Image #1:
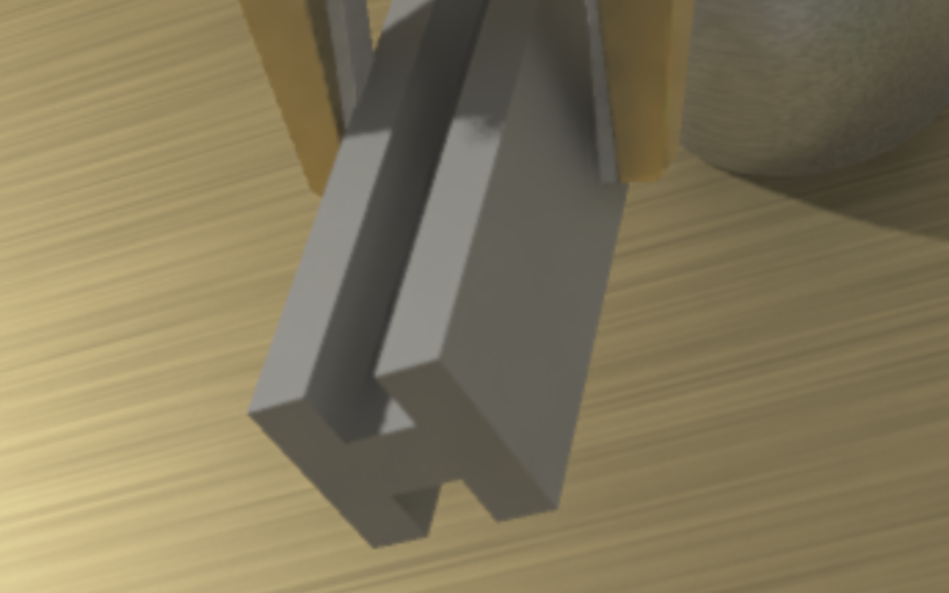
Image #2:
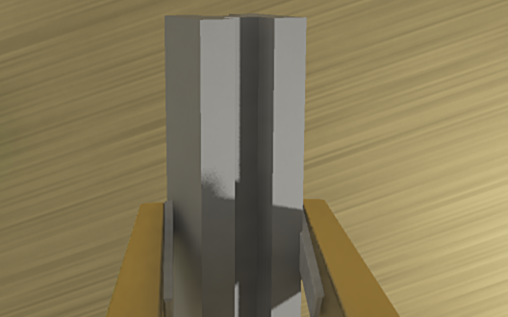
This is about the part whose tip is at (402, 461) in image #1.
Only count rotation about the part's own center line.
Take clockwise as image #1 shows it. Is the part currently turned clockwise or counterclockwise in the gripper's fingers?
counterclockwise
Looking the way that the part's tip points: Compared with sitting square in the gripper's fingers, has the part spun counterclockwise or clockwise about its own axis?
clockwise
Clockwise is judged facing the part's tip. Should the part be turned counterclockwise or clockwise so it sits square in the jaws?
clockwise
